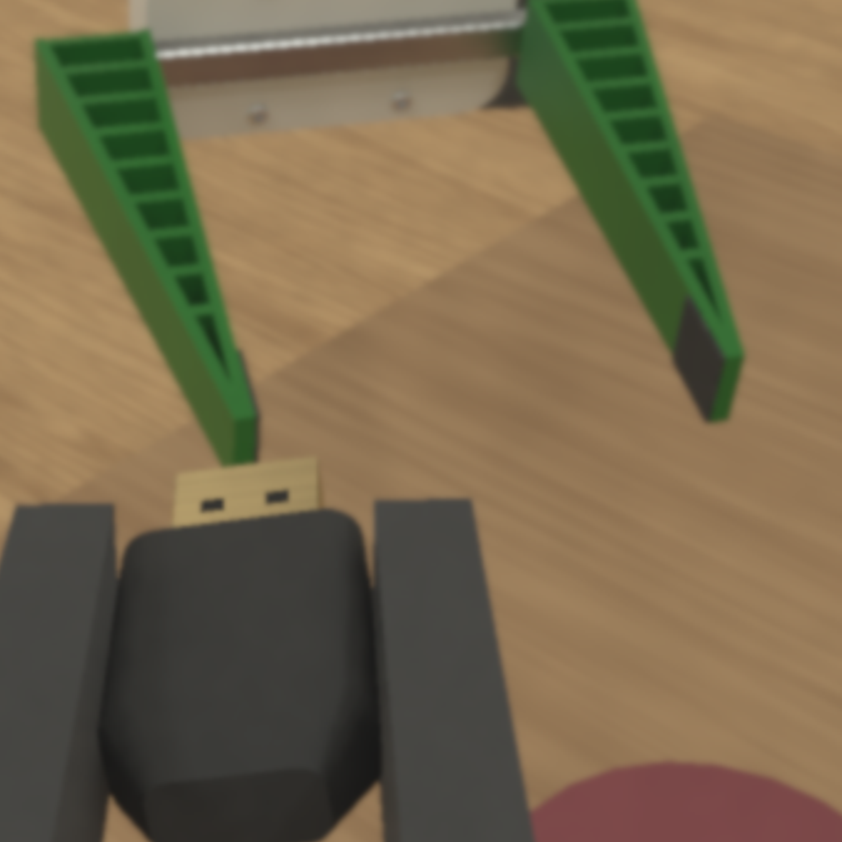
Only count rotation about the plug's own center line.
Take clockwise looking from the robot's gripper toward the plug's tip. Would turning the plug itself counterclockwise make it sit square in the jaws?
No

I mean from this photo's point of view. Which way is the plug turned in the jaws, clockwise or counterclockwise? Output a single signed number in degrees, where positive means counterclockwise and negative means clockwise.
+8

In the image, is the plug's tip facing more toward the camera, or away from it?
Away
